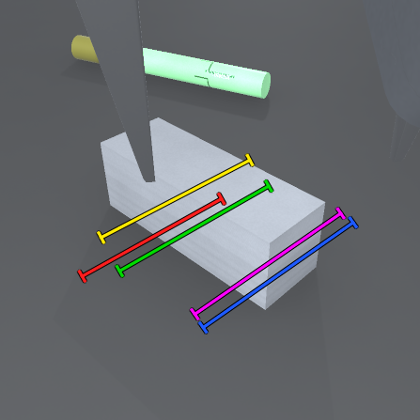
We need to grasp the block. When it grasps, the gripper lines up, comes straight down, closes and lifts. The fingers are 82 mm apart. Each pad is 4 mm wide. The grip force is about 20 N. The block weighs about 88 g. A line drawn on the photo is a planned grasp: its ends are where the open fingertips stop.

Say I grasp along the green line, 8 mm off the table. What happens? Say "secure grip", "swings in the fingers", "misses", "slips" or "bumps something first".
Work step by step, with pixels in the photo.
Open fingertips: [119, 271] and [268, 186]
Way in: clear.
The fingers overlap it by 25 mm from their tips.
Width at the pads: 32 mm
Once gripped, the pads press on it head-on.
Weight: about 88 g
Center of mass: [206, 203], 1 mm horizontally from the middle of where it's gripped
The pads can hold that.
Answer: secure grip
